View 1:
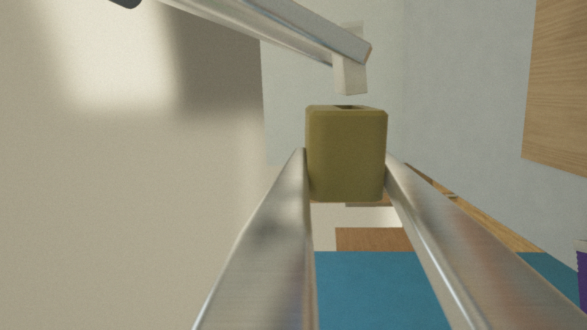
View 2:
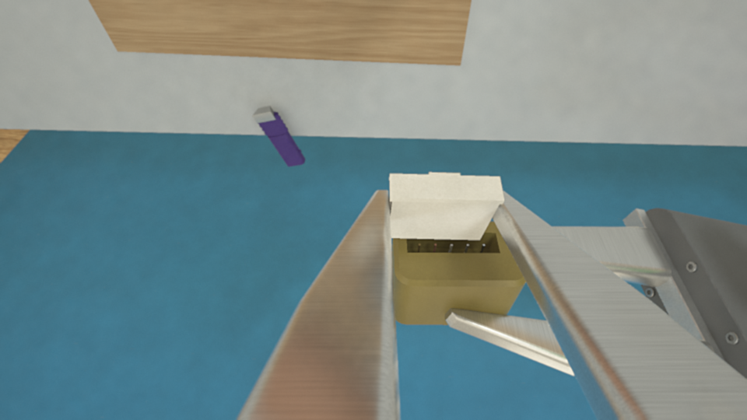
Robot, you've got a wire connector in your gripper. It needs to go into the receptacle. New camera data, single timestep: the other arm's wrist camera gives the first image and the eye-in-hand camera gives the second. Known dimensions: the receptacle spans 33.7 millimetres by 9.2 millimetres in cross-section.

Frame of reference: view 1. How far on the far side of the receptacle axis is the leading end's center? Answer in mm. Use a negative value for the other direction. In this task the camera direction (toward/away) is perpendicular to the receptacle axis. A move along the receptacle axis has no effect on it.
8
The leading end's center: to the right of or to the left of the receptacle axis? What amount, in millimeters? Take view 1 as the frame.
1 mm right
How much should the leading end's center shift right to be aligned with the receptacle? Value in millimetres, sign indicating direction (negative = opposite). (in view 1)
-1
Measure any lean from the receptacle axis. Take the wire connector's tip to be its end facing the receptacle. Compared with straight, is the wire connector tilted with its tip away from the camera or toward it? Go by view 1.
It's tilted with its tip away from the camera.
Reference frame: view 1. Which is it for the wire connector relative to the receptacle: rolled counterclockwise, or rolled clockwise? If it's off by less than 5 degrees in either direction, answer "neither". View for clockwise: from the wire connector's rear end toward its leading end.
neither
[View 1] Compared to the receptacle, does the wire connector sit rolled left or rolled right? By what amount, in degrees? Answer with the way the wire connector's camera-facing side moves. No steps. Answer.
0 degrees
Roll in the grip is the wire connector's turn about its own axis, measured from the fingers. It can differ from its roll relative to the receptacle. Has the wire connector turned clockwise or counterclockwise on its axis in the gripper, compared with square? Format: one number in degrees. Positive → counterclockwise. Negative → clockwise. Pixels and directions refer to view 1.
0
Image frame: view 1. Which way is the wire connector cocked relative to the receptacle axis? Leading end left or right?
right
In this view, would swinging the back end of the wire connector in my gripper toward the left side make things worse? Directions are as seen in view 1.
Yes
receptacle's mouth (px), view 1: x=347, y=107
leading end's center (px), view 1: x=349, y=92
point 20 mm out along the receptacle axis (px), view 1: x=349, y=57
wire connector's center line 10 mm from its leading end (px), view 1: x=347, y=69
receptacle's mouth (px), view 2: x=452, y=242
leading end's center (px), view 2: x=432, y=228
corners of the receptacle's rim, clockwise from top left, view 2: x=406, y=232, x=495, y=232, x=500, y=253, x=407, y=252
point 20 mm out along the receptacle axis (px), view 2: x=461, y=207
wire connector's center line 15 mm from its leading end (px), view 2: x=439, y=206
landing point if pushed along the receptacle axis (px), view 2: x=431, y=238
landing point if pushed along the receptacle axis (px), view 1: x=349, y=106
